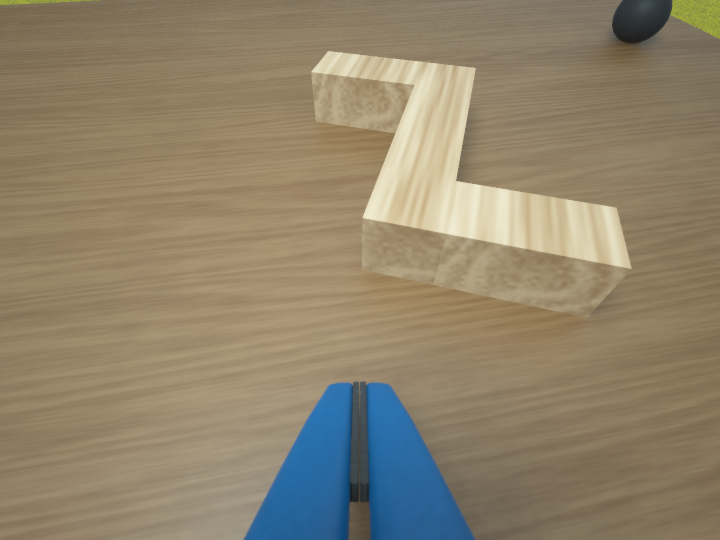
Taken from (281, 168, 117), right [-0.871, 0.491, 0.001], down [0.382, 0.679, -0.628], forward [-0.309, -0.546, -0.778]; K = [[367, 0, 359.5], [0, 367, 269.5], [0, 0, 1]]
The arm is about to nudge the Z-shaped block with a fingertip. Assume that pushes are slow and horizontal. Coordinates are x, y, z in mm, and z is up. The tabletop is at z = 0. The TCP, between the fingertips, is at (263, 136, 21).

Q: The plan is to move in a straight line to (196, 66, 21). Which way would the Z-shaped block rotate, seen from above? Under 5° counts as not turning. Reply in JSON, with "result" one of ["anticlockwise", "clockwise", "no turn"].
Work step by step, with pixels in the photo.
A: The push goes from (359, 388) to (416, 174).
In the photo, it goes mostly up.
The center of mass is at (427, 153). Projected to the push's height, it's at (429, 141).
The push's line passes through the center of mass.
Pushing up, through the center of mass, slides it with almost no turn.
Answer: {"result": "no turn"}

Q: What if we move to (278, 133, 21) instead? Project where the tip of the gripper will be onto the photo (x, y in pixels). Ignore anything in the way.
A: (305, 405)

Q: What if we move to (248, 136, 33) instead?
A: (412, 342)

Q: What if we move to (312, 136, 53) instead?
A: (92, 461)

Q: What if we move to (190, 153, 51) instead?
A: (661, 256)
